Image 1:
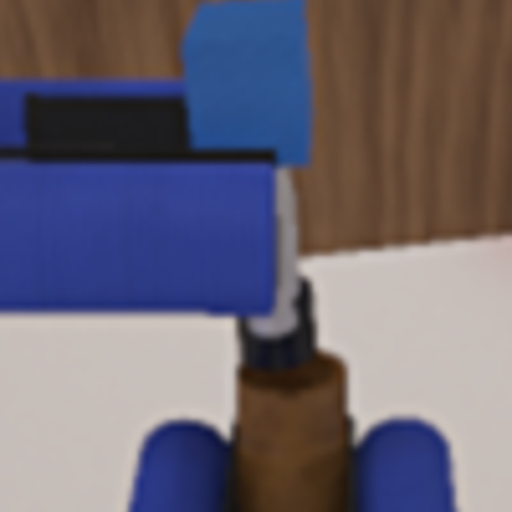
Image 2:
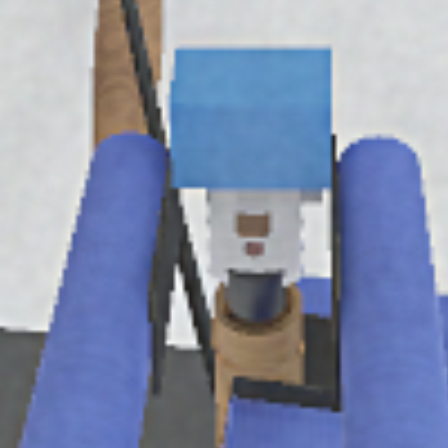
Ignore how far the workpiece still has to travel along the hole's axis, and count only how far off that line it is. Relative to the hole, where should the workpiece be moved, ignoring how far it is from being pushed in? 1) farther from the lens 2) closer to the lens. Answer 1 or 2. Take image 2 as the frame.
1
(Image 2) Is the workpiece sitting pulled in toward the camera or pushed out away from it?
Pulled in toward the camera, 1.4 mm.
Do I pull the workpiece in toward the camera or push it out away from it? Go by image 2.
Push it out away from the camera, 1.4 mm.
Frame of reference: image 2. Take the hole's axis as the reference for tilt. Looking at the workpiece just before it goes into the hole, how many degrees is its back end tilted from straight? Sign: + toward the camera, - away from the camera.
+3.6°
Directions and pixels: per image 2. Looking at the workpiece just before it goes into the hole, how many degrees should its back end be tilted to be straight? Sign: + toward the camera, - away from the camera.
-3.6°
